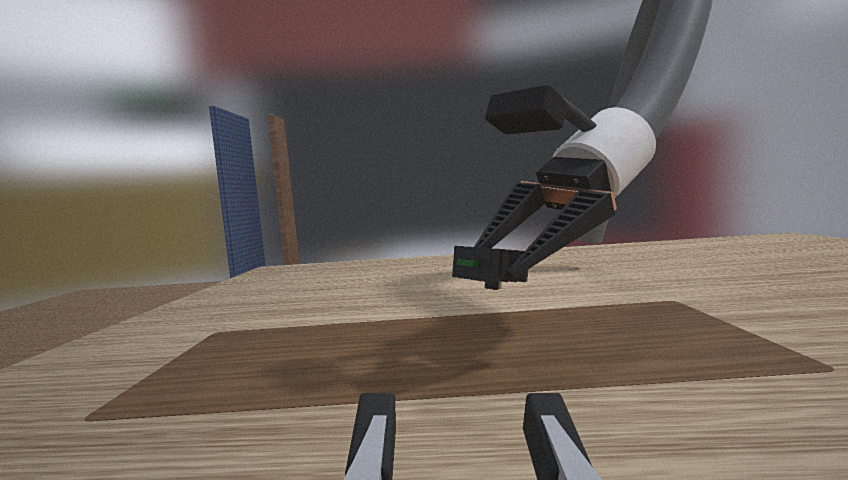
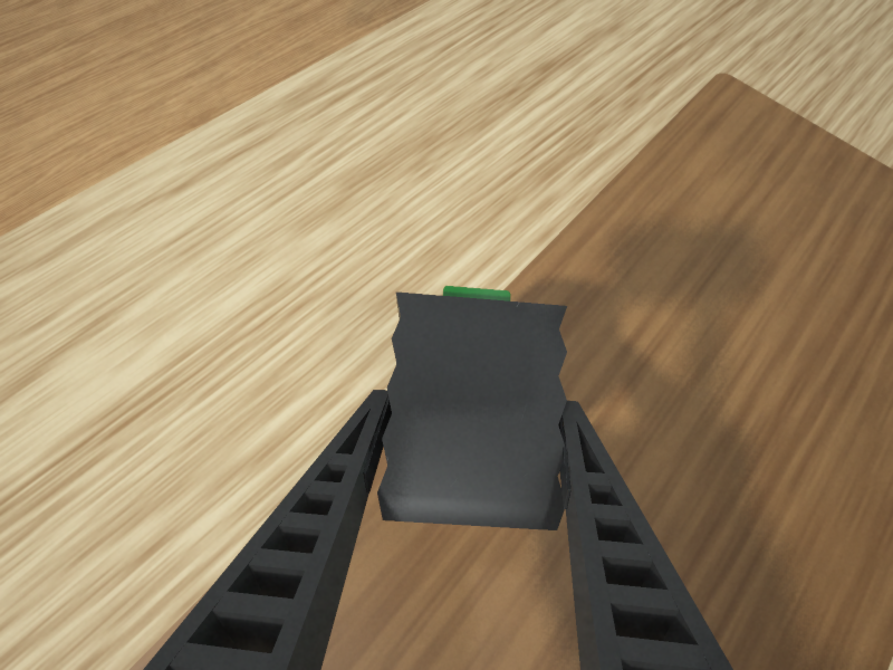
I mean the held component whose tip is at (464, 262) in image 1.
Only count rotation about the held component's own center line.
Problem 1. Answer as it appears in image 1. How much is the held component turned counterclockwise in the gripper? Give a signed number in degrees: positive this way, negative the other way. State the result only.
9.5
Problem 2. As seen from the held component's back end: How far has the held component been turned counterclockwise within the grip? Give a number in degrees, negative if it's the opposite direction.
-9.5
